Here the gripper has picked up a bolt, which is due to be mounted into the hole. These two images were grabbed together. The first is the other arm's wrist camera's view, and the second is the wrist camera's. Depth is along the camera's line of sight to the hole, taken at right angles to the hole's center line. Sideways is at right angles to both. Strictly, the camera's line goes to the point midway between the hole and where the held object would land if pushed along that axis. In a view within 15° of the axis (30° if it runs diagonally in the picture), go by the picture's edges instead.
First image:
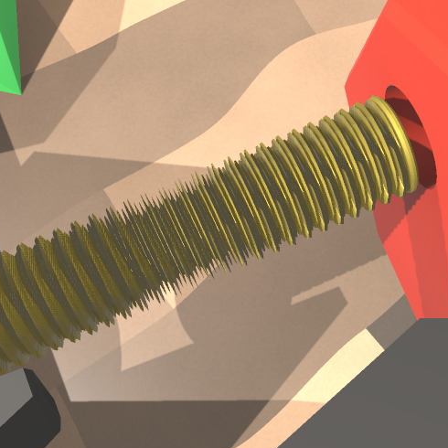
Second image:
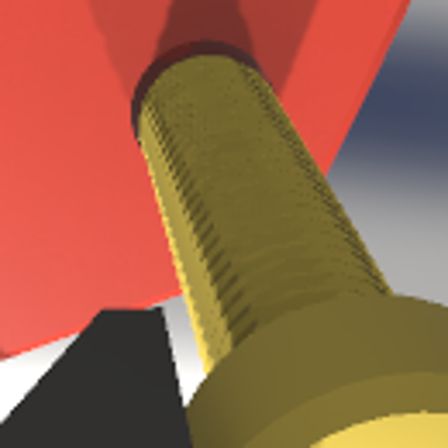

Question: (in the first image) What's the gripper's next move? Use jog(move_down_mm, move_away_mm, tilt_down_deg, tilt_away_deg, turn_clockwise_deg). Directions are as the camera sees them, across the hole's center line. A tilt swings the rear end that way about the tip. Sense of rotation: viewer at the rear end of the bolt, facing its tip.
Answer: jog(0.1, 0.1, 0, 0, 0)
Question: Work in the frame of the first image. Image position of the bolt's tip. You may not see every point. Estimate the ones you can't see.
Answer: (395, 143)
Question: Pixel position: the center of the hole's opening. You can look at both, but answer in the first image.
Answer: (410, 138)
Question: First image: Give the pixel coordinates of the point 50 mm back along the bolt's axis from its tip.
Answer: (77, 280)
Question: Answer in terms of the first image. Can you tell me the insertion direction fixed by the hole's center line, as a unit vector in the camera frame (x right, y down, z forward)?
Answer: [0.90, -0.41, 0.18]
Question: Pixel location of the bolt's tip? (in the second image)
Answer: (207, 120)
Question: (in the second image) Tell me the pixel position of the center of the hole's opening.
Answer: (203, 111)
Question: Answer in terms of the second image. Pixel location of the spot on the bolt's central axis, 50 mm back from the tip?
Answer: (299, 332)
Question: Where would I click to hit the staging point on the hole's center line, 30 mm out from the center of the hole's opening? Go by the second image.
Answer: (250, 216)
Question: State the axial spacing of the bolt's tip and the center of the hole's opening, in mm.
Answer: 2.4 mm
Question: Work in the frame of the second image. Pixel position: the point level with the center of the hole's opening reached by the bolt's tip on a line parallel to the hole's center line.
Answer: (204, 113)
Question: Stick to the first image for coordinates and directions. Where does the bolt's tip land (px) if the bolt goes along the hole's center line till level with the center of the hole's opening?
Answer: (410, 137)
